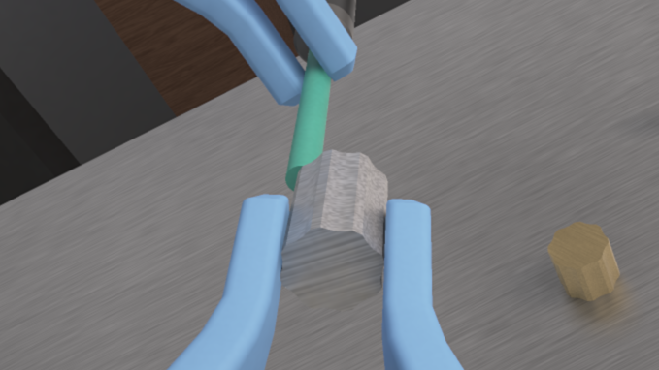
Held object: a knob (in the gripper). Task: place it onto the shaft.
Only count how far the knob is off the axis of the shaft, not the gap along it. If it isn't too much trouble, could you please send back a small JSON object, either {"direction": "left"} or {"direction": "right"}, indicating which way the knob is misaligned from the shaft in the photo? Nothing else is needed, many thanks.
{"direction": "right"}
